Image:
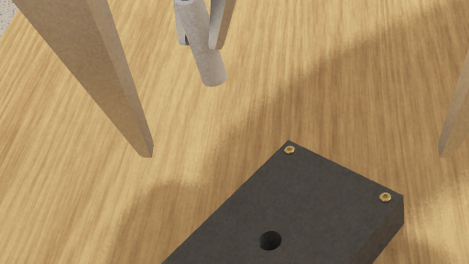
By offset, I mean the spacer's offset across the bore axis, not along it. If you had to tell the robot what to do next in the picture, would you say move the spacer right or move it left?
I'd say move it right.
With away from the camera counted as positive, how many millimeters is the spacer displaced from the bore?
1.7 mm
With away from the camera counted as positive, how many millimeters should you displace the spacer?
-1.7 mm
